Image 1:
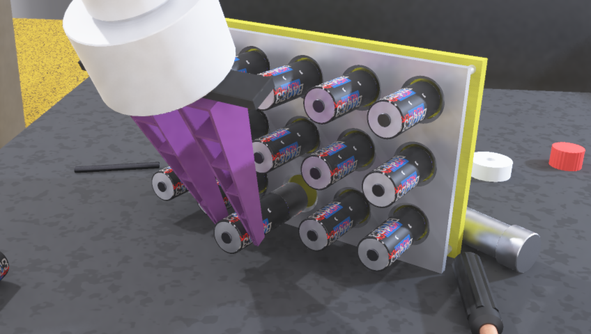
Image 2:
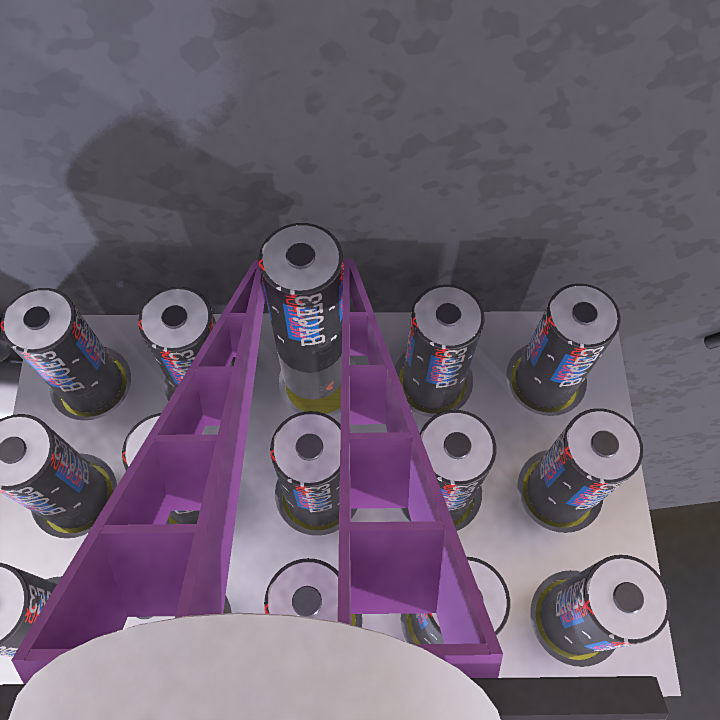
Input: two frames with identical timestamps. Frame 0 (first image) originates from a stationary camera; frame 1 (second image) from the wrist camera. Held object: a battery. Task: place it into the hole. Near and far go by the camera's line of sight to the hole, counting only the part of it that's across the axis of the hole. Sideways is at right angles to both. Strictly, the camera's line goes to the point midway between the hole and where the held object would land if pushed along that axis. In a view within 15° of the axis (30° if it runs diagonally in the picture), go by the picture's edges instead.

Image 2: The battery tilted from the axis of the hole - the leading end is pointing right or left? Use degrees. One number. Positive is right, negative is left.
0
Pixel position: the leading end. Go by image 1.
[294, 197]
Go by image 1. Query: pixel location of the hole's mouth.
[299, 192]
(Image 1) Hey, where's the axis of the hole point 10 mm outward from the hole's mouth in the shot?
[291, 197]
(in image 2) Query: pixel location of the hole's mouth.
[319, 380]
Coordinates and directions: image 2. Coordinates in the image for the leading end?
[313, 370]
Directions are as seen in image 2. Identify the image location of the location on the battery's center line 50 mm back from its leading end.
[305, 296]
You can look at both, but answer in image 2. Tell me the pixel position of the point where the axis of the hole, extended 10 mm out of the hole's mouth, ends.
[317, 368]
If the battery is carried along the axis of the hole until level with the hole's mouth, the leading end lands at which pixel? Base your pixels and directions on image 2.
[315, 380]
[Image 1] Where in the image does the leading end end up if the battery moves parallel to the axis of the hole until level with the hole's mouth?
[301, 193]
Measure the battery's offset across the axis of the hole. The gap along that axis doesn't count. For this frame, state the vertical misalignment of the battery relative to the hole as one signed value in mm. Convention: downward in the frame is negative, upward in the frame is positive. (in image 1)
-0.9 mm
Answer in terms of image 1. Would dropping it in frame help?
No
